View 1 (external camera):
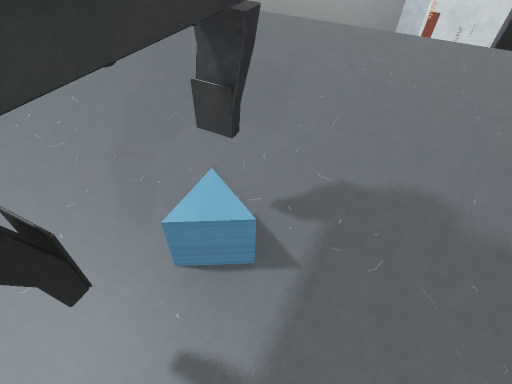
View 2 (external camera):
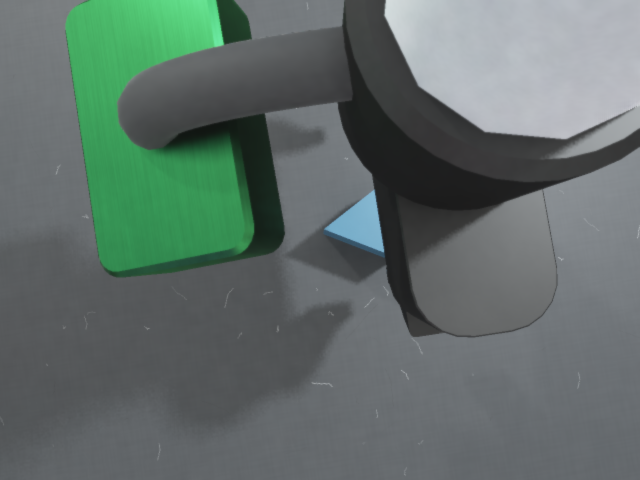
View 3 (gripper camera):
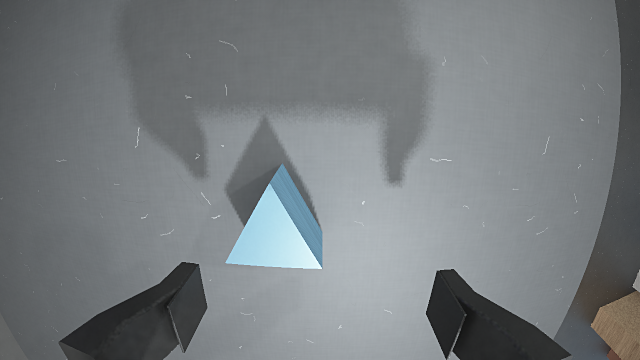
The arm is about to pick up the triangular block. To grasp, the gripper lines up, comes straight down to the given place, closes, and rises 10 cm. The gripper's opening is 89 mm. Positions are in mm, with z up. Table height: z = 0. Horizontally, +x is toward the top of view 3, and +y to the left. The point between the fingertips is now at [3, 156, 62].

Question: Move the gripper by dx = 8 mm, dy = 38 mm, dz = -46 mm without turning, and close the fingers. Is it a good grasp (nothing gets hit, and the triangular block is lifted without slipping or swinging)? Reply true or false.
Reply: true
